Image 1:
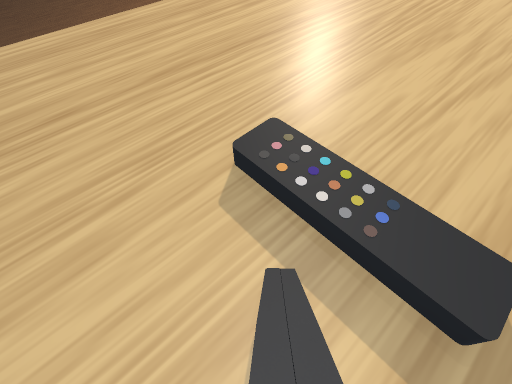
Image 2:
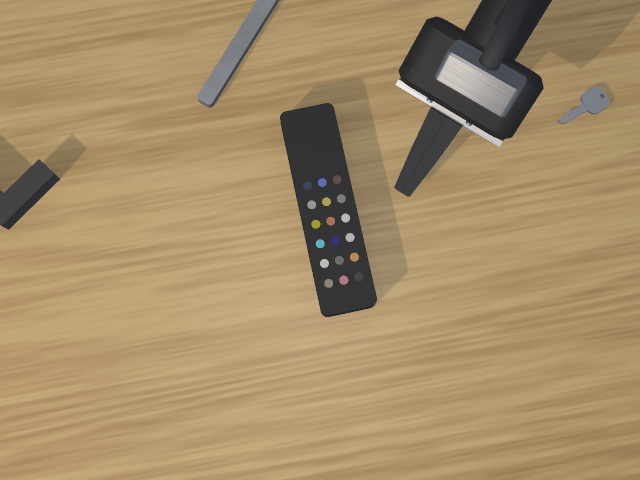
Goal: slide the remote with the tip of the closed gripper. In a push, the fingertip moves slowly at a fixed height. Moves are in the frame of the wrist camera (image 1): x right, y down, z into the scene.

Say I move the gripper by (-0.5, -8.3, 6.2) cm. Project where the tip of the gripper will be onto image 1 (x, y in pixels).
(264, 135)

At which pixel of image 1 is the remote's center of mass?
(347, 205)

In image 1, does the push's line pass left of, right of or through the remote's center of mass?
Left of it

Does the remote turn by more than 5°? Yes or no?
Yes
